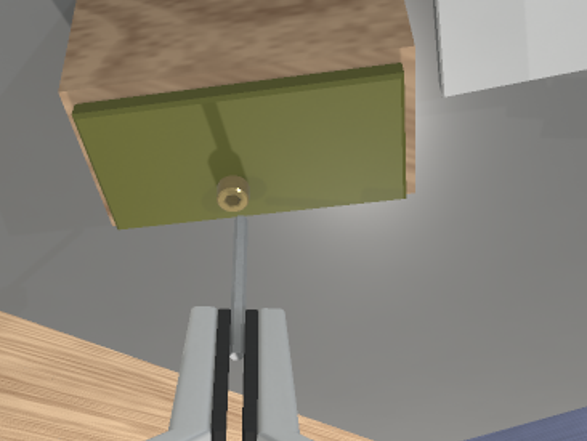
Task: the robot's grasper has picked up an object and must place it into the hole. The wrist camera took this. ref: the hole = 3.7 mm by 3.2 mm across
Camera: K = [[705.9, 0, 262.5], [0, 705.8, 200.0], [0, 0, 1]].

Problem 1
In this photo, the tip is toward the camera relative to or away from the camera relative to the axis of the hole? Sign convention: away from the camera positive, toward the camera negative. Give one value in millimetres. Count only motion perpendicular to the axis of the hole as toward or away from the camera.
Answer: 3.5
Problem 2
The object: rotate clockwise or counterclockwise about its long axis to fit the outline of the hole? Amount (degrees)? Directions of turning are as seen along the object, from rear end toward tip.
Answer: Unclear from this view: probably between 15 deg clockwise and 22 deg counterclockwise. I'd look again from closer, or from another side.
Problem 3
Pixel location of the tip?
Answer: [241, 219]
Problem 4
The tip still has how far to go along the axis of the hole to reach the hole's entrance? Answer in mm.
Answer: 2.3 mm
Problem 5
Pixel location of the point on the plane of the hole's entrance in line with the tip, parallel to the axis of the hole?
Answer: [241, 212]
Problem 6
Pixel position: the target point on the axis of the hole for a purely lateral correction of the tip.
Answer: [232, 207]
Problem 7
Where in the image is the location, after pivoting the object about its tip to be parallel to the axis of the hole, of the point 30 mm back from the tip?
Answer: [237, 323]
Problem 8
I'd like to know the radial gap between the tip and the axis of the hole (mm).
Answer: 4.1 mm
